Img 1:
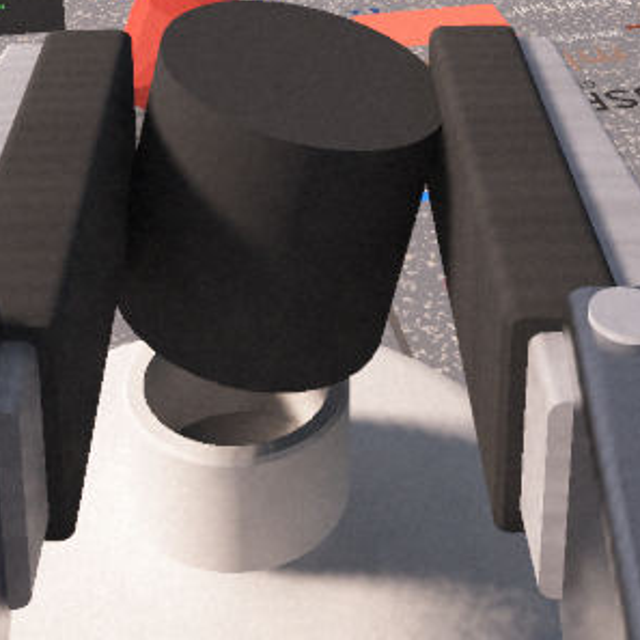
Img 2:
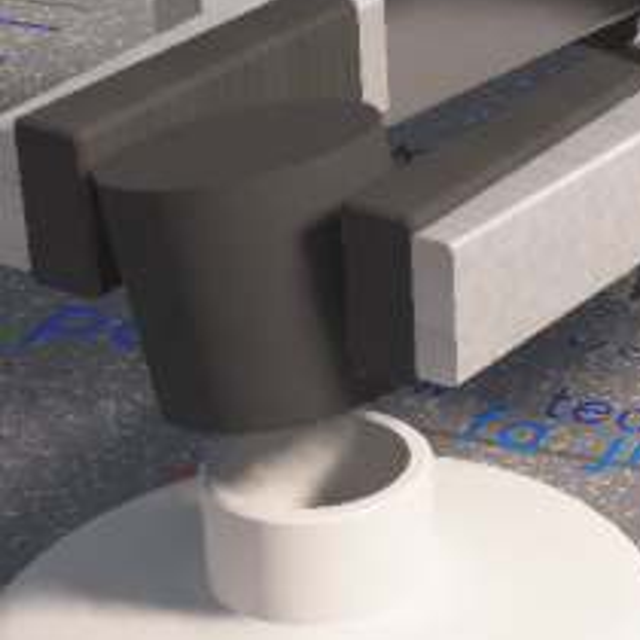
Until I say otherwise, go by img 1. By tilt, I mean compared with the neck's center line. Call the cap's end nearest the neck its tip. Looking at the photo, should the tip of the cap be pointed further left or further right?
It should be pointed further right.

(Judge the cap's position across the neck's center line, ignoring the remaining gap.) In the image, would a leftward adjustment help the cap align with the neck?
Yes
